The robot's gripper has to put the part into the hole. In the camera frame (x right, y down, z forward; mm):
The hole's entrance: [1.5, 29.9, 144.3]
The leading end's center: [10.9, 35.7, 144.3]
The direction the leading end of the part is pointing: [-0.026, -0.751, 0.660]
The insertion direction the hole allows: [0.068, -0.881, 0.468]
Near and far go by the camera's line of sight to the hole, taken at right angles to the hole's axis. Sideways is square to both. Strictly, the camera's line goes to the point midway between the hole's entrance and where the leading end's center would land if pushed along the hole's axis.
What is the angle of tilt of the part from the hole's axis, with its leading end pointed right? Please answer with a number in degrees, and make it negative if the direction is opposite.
-6
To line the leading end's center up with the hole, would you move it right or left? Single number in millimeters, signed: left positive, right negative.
9.7
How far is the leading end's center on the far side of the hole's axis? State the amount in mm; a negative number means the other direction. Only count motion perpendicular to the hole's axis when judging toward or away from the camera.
3.0
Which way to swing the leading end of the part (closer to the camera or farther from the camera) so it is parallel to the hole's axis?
Closer
